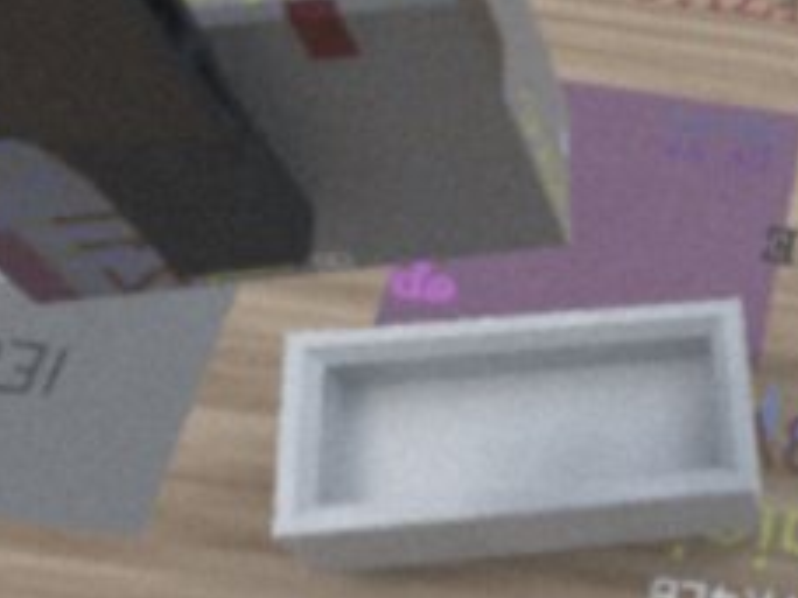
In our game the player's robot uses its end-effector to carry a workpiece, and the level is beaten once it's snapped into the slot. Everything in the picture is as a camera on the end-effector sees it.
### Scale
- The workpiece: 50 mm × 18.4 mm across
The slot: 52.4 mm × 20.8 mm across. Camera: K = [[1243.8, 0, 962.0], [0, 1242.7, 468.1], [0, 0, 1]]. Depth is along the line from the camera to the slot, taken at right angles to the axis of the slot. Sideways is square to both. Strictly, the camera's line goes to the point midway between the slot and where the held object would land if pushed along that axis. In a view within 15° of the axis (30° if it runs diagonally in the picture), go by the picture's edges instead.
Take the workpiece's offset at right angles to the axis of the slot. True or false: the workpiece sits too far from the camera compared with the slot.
True

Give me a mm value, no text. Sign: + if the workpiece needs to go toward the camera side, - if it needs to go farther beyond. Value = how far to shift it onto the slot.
5.7

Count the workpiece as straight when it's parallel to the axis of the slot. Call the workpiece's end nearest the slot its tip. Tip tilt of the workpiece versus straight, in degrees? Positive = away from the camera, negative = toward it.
-6°

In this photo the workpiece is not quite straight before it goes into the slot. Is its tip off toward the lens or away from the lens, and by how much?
Toward the lens, 6°

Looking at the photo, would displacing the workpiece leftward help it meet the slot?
No
